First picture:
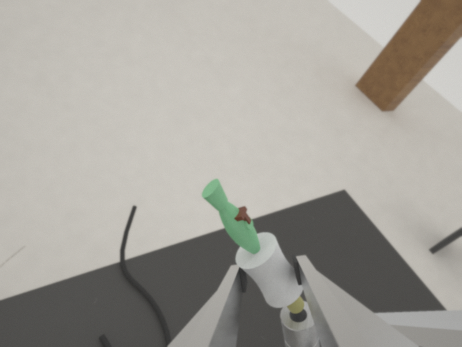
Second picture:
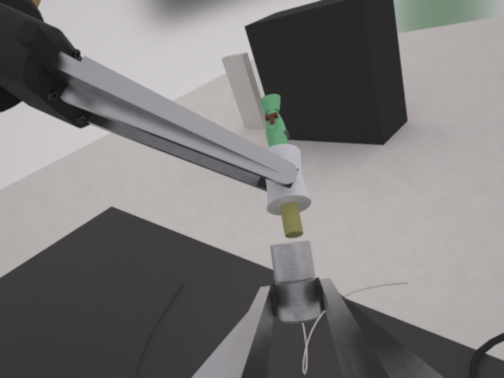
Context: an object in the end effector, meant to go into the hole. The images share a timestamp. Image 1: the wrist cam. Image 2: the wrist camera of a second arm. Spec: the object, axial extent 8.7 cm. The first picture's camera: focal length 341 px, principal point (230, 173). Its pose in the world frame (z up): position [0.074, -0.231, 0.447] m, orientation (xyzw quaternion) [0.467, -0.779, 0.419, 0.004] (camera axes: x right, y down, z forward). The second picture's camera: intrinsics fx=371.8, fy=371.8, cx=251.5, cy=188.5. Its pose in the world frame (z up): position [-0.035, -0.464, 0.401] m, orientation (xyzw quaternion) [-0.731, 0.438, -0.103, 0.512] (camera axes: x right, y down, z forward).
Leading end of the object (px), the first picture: (296, 306)
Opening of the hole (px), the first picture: (298, 314)
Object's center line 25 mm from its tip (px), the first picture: (275, 276)
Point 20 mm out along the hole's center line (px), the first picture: (294, 289)
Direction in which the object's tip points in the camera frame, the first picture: [0.52, 0.75, 0.41]
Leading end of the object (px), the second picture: (294, 234)
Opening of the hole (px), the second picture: (289, 242)
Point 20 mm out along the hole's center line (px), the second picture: (284, 201)
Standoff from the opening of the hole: 3.5 mm
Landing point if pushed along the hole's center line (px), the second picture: (295, 242)
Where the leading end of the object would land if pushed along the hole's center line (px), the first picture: (297, 310)

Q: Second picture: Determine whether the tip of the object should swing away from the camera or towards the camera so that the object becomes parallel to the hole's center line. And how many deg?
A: 20° away

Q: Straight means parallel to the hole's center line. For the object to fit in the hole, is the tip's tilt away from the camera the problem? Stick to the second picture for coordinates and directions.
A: No

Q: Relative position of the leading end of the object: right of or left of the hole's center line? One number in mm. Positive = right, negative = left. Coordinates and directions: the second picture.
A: 2.6

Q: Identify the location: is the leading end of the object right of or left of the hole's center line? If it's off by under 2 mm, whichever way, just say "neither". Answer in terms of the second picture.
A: Right

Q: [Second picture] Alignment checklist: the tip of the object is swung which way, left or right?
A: right

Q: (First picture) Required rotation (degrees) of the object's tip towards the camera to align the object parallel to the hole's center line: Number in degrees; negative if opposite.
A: 0
